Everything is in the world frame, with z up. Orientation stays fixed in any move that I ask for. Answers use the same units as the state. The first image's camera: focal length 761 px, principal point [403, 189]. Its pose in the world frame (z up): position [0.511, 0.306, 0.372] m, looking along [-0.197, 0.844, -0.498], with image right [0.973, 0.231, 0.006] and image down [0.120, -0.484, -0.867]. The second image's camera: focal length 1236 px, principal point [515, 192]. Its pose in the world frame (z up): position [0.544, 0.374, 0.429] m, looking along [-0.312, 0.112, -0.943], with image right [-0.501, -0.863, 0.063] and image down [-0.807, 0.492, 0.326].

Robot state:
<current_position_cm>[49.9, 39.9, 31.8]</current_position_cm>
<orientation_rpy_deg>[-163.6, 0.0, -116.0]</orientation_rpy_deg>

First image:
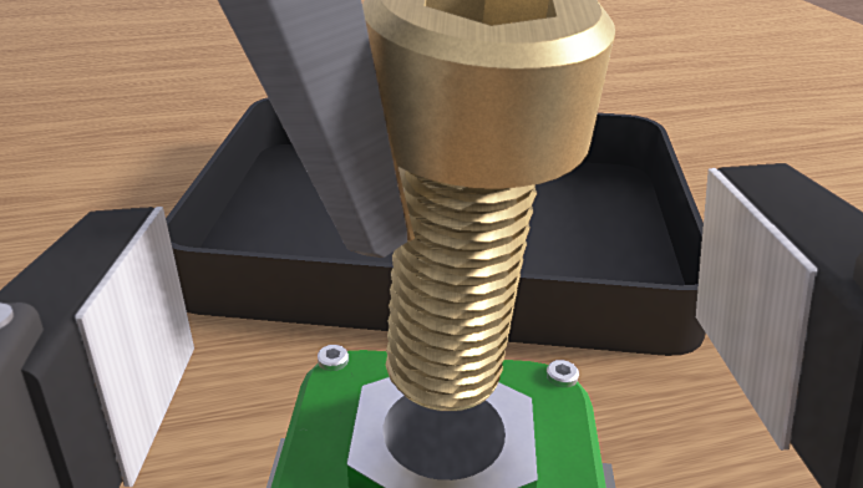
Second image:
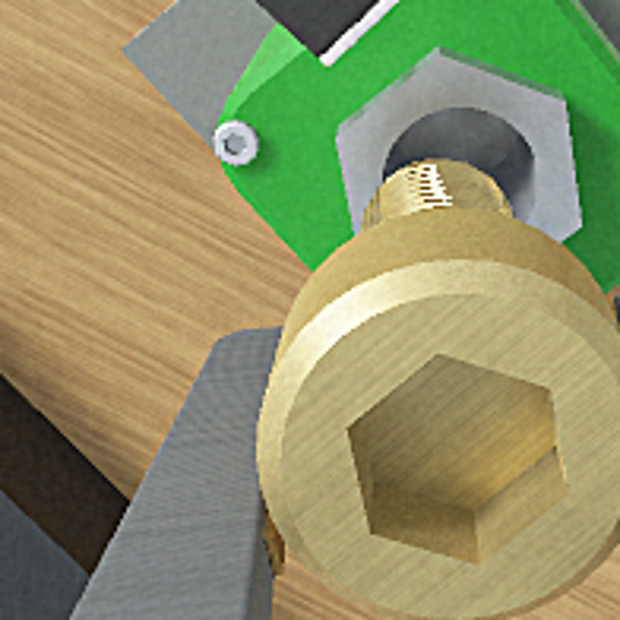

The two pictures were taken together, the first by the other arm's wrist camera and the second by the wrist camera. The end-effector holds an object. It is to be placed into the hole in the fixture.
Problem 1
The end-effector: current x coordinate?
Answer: 49.9

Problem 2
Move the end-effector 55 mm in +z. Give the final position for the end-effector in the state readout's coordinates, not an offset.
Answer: [49.9, 39.9, 37.3]

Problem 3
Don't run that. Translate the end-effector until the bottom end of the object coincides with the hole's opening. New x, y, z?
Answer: [50.0, 39.5, 30.8]
